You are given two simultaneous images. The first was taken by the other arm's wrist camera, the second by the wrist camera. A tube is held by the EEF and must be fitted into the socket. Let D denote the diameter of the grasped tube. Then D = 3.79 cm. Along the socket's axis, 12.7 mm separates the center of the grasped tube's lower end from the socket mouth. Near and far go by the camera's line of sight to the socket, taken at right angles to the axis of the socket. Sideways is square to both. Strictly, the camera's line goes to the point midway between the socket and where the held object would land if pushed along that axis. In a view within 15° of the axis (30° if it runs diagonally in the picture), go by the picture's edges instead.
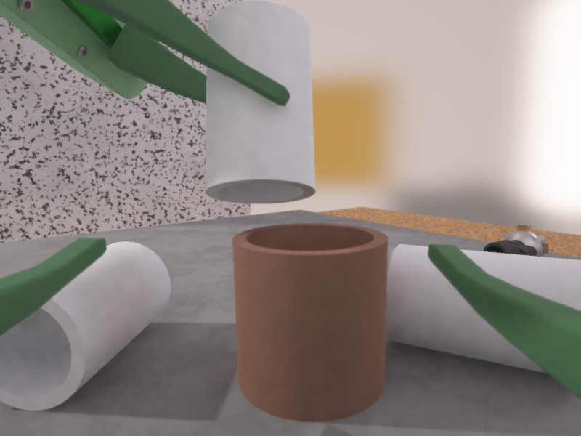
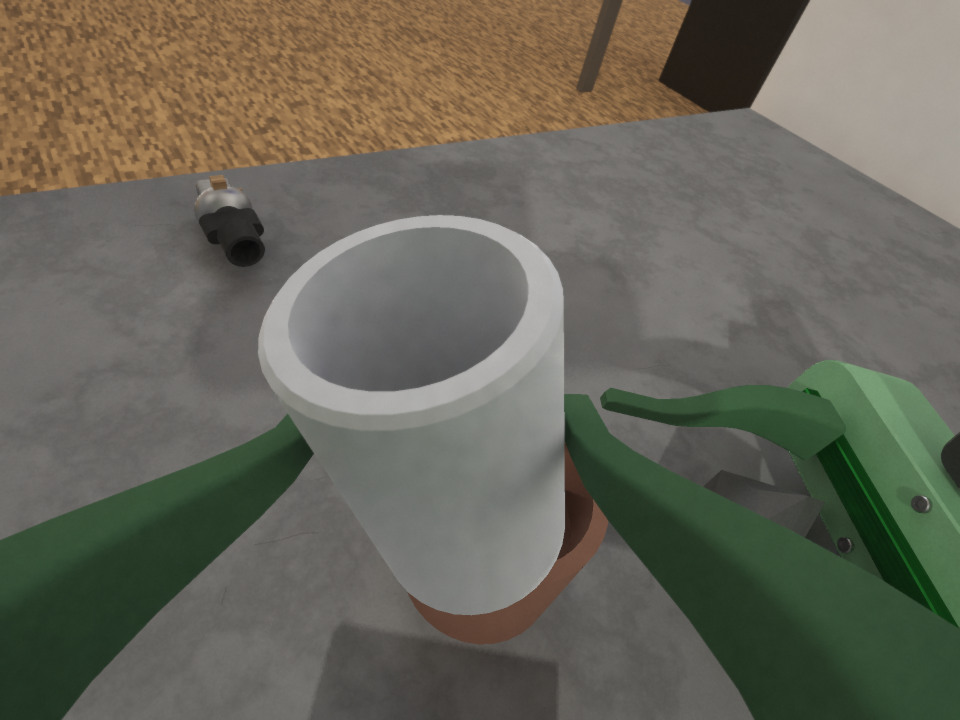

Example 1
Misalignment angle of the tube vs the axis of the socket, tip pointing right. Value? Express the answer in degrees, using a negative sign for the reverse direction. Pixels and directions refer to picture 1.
0
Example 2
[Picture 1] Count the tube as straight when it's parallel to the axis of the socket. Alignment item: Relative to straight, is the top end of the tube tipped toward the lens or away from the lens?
The top end is tipped 18° away from the lens.
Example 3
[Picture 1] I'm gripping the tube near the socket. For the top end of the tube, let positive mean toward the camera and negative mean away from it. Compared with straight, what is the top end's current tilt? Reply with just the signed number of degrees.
-18
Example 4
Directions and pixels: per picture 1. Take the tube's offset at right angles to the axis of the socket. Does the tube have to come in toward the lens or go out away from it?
in
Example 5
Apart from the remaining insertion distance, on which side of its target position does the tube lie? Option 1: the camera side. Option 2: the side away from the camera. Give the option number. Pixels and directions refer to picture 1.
2
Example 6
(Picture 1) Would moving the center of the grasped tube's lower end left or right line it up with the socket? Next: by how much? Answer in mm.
right, 15.9 mm
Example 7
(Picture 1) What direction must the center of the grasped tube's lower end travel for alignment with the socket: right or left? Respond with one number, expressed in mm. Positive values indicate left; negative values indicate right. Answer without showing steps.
-15.9
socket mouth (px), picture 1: x=309, y=235
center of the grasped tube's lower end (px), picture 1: x=261, y=193
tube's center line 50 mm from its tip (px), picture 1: x=259, y=60
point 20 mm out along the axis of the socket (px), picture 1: x=308, y=173
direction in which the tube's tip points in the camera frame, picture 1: [0.02, 0.99, -0.16]
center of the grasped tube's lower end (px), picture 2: x=472, y=517
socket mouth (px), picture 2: x=515, y=484
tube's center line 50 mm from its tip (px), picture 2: x=424, y=355
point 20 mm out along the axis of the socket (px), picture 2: x=536, y=440
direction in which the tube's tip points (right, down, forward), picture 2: [0.12, 0.67, 0.73]
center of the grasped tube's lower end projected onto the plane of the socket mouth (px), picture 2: x=462, y=542
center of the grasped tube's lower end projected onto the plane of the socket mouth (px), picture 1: x=262, y=229
